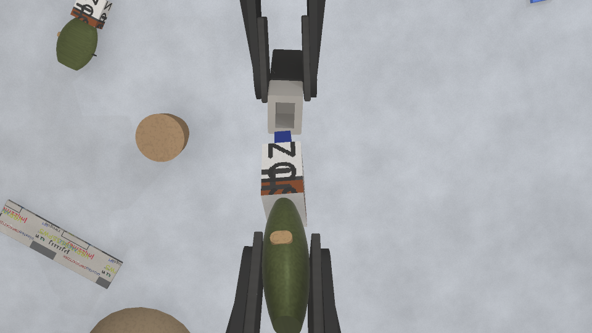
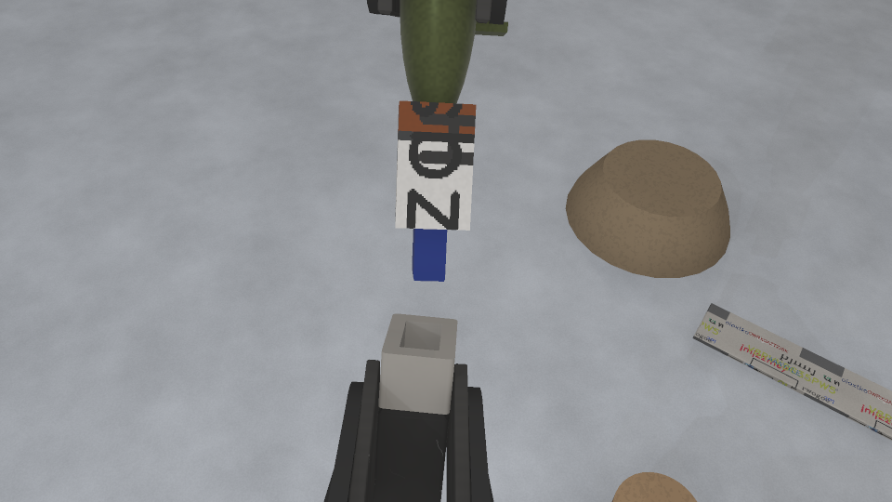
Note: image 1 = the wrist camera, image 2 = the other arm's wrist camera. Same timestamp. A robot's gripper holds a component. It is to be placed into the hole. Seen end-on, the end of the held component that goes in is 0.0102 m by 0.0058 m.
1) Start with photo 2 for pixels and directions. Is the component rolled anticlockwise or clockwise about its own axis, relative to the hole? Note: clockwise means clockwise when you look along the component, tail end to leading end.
Anticlockwise
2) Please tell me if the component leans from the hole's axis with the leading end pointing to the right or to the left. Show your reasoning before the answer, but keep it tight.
Leading end at [427, 275]
30 mm back along its center line: [434, 114]
If it were straight, that would be at [440, 115]
The difference has a component of 6.7 px to the left
At about 5.59 px/mm, that's 6.7 / 5.59 = 1.2 mm
Its tail end leans asin(1.2 / 30) = 2° that way, so its leading end points to the right
Answer: Right
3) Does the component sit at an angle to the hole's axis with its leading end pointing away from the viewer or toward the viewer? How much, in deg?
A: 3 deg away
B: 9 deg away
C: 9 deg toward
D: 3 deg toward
C
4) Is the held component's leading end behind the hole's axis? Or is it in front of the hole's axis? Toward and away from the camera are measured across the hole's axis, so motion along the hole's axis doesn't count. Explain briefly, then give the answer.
Photo 2: leading end at [427, 275], hole at [421, 334]
Photo 1: leading end at [283, 140], hole at [284, 115]
Let g be the gap along the axis, d the offset away from photo 2's camera, and s the offset to the right in photo 2
s ≈ 0.2 mm
In photo 2 it looks 11.2 mm out along the axis: 0.9 g + 0.43 d = 11.2
In photo 1 it looks 9.0 mm out along the axis: 0.56 g + 0.83 d + 0.06 s = 9.0
Solving: g = 10.7 mm, d = 3.6 mm
Answer: Behind
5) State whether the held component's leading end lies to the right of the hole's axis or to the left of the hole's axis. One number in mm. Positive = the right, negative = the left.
0.2
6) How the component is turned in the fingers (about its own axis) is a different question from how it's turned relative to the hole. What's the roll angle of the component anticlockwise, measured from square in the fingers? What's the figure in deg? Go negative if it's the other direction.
6
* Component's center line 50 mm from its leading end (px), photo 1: [286, 264]
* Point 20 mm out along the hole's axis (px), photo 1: [283, 148]
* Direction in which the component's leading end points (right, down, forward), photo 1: [-0.03, -0.76, 0.65]
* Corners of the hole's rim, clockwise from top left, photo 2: [406, 320], [442, 324], [439, 350], [399, 346]
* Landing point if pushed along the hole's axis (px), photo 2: [423, 326]
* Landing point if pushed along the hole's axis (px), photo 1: [284, 123]
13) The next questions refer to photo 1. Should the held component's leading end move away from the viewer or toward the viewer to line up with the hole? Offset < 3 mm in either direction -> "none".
Toward
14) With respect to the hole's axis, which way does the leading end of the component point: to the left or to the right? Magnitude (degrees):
Left, 3 deg
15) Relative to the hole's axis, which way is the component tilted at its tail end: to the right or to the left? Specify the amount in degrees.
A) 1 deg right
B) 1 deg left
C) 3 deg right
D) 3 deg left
C
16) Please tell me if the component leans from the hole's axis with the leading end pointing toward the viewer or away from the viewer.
Toward
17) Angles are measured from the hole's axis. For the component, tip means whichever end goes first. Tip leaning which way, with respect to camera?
Toward the camera.
